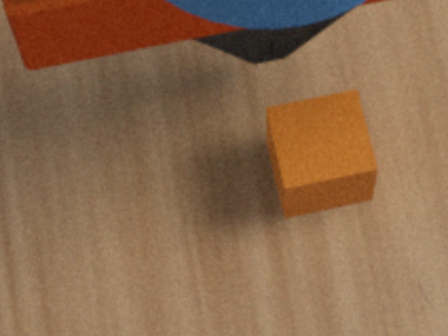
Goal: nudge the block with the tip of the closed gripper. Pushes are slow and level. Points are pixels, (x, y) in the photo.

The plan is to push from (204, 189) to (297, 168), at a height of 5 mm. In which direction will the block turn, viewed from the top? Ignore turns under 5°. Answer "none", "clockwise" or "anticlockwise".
none

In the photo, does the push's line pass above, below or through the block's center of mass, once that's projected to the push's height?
Through it

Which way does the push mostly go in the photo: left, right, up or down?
right
